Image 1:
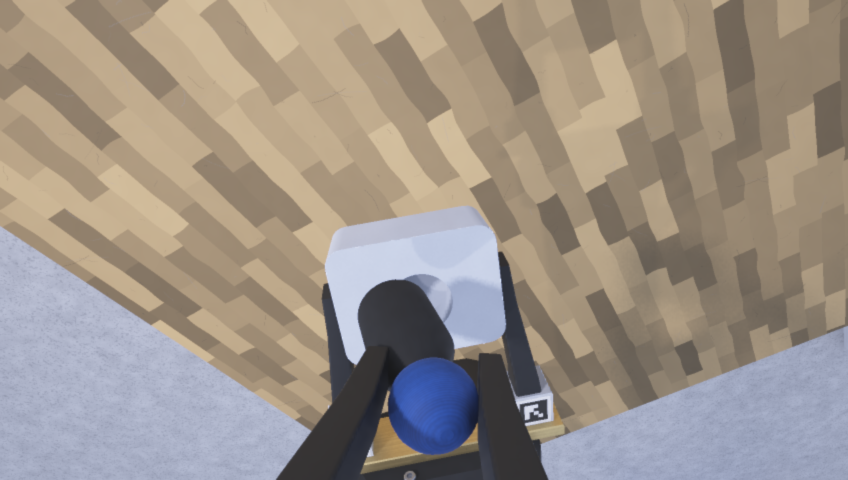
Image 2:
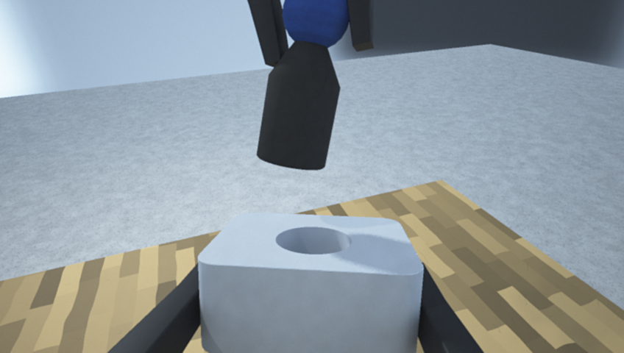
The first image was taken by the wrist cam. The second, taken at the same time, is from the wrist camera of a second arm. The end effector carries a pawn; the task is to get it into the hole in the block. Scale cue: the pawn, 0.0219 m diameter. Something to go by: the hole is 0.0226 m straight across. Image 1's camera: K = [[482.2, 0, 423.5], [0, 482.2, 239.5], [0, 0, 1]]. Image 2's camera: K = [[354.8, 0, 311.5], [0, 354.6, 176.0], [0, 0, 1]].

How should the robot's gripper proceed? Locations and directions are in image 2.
Swing the pawn's back end 9.0° left, pivoting on its leading end. Move the pawn 7.4 mm right and 10.7 mm closer to the camera. Then push it straight in.
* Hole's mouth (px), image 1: (420, 303)
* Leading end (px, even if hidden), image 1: (394, 312)
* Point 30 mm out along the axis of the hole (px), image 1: (429, 350)
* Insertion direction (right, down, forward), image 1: [-0.09, -0.33, 0.94]
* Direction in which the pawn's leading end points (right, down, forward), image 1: [-0.25, -0.31, 0.92]
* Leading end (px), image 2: (290, 161)
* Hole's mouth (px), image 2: (313, 239)
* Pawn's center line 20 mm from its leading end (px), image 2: (301, 97)
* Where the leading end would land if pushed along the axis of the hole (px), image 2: (290, 227)
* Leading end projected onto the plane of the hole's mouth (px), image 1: (391, 282)
